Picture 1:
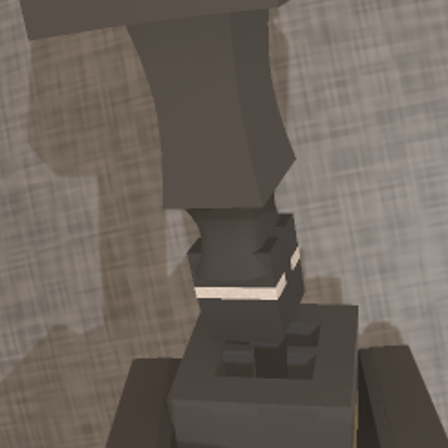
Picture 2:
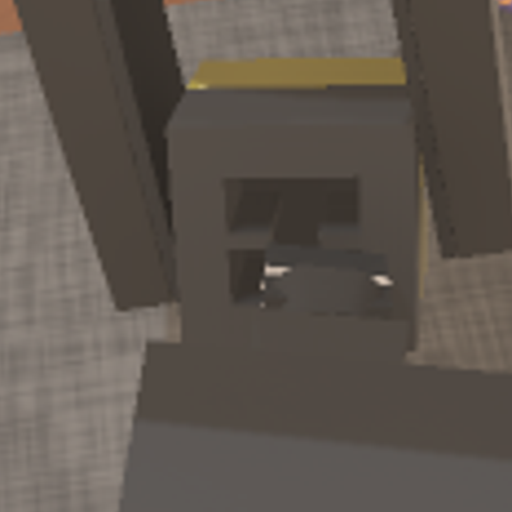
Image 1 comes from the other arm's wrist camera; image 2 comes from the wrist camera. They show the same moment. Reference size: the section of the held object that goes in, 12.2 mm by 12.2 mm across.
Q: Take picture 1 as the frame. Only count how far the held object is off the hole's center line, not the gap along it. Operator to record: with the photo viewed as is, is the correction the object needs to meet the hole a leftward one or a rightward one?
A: Rightward

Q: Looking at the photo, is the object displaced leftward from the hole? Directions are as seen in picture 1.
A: Yes

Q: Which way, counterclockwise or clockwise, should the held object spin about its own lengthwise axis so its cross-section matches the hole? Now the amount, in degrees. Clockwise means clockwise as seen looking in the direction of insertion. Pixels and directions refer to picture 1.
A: Counterclockwise, 9 deg

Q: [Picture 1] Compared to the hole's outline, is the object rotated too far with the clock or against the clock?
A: with

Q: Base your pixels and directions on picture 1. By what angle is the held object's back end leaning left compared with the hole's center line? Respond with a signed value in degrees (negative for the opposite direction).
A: 6

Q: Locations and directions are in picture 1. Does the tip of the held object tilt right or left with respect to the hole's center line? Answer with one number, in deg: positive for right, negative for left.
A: 6

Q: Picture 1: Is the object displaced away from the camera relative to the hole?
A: Yes

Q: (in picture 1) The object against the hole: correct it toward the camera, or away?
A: toward the camera

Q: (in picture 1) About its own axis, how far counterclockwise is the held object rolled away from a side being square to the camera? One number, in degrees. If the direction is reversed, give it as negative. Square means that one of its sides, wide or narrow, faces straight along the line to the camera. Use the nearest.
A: -23
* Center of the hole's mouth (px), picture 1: (269, 348)
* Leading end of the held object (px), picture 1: (258, 322)
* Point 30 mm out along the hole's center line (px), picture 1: (256, 156)
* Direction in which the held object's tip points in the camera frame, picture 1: [0.11, 0.85, 0.52]
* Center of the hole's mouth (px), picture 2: (293, 241)
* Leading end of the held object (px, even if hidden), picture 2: (319, 296)
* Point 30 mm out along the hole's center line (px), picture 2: (259, 368)
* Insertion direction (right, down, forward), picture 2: [0.00, -0.50, 0.87]
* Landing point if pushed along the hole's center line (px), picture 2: (320, 293)
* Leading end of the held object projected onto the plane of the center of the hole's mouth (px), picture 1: (258, 326)

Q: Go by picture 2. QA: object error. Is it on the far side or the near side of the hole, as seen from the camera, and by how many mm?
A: Far side, 5 mm

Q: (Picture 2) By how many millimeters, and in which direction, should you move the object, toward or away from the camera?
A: 5 mm toward the camera

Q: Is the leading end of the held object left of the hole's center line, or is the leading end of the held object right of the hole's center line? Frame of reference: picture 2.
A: Right

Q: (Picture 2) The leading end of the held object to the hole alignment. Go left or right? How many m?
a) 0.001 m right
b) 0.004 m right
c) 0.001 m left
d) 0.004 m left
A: d
